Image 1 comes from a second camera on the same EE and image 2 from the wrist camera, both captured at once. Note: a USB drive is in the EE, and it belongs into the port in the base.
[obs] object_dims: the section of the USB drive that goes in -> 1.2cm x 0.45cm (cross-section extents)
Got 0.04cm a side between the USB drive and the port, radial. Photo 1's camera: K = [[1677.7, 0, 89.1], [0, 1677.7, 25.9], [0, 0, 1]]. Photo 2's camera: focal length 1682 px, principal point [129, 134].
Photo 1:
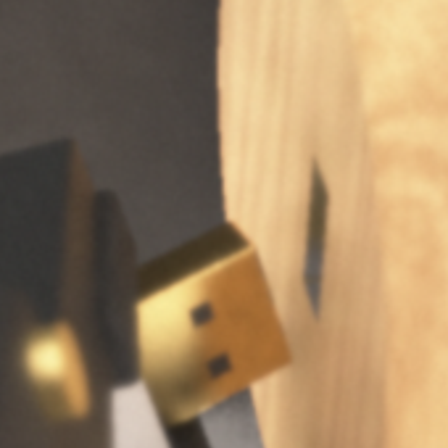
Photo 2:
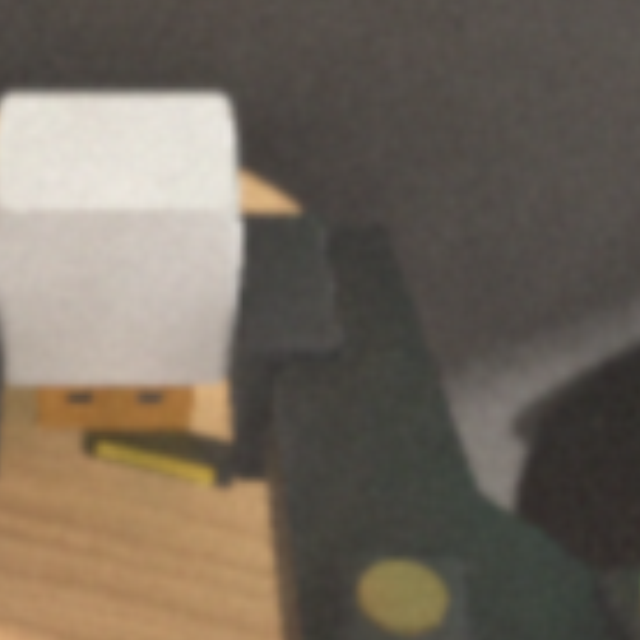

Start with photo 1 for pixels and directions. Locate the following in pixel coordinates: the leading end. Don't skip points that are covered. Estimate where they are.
[263, 291]
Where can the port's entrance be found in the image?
[315, 239]
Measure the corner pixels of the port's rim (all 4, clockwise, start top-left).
[313, 151], [329, 194], [318, 325], [302, 280]
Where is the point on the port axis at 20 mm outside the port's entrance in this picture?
[53, 261]
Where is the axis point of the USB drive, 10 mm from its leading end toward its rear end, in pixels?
[149, 349]
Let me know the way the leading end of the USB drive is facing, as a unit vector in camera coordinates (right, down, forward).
[0.89, -0.42, 0.17]
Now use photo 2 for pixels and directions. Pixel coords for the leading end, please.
[115, 403]
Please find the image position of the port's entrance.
[159, 447]
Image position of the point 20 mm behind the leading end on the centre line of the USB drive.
[115, 273]
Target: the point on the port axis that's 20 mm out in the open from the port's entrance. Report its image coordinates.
[241, 279]
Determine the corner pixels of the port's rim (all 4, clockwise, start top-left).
[85, 404], [234, 441], [233, 492], [80, 454]
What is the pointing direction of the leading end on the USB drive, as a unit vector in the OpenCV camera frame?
[-0.01, 0.58, 0.82]
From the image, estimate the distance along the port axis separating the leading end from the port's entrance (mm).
4
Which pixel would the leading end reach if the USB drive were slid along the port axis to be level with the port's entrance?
[102, 433]
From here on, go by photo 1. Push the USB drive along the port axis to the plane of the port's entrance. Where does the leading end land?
[311, 286]
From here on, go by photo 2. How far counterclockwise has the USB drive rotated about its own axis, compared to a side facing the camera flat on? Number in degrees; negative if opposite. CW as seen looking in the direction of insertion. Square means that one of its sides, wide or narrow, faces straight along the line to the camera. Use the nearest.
0.0
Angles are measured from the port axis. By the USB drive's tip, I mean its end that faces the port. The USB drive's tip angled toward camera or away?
away
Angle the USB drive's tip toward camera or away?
toward
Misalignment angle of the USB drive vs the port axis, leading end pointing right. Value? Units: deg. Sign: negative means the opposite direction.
10.1
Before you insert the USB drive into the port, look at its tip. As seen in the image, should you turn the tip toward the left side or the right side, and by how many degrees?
The left side, 10.1 degrees
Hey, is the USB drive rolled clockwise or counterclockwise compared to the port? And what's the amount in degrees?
6.3 degrees counterclockwise
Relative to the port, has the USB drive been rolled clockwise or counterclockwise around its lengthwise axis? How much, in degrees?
6.3 degrees counterclockwise
